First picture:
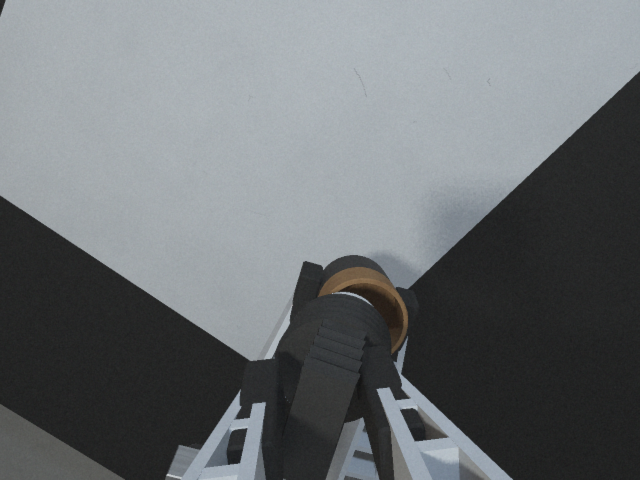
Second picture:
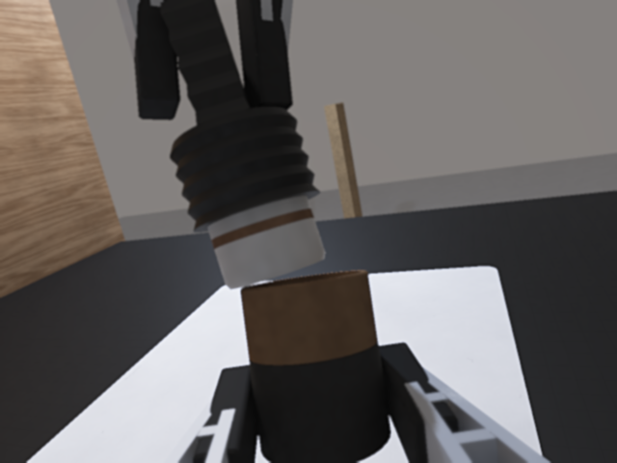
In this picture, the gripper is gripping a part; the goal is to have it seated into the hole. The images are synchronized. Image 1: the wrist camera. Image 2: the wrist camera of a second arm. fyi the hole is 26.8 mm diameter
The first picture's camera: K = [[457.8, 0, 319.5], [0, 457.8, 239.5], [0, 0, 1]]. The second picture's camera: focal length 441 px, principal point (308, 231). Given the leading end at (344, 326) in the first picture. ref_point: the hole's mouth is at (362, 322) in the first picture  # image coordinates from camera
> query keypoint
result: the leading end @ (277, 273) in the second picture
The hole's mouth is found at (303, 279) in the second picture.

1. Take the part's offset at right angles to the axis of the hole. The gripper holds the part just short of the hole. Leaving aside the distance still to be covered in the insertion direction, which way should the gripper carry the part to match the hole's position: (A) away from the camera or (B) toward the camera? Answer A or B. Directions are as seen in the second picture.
A

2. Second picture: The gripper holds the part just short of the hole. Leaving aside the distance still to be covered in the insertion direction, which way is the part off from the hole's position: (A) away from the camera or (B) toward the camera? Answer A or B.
B

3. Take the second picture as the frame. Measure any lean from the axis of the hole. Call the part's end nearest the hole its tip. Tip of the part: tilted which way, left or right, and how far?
10.1° to the right

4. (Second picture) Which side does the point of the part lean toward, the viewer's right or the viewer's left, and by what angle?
The viewer's right, 10.1°

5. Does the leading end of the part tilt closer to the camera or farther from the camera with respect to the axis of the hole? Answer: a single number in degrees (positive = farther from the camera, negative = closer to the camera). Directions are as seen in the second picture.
+1.3
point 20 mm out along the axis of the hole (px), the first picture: (370, 347)
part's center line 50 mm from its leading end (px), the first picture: (320, 404)
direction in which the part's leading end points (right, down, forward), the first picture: [0.16, -0.15, 0.98]
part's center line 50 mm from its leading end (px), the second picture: (211, 66)
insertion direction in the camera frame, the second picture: [0.14, 0.99, -0.05]
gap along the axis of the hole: 2.1 mm
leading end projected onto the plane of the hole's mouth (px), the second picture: (278, 283)
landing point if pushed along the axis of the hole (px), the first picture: (344, 324)

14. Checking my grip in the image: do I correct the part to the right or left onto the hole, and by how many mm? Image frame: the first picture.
Right, 6.1 mm

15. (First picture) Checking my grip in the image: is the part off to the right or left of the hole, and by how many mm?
Left, 6.1 mm

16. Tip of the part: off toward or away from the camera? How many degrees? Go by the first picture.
Away, 3.8°
